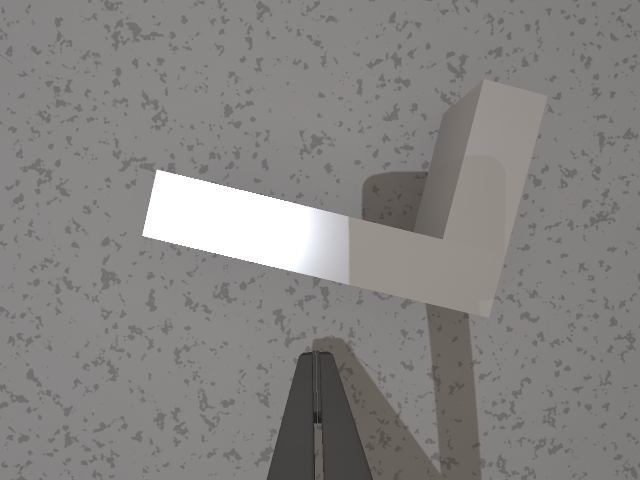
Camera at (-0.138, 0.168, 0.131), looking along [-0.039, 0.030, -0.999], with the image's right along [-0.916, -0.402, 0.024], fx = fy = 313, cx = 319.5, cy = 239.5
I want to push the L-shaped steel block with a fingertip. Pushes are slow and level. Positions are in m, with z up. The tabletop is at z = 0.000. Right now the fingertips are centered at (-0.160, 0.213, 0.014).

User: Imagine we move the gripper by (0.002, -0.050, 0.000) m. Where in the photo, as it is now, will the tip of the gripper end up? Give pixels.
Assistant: (364, 235)

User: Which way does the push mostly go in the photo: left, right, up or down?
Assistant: up

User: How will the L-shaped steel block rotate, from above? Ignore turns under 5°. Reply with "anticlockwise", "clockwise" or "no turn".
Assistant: no turn
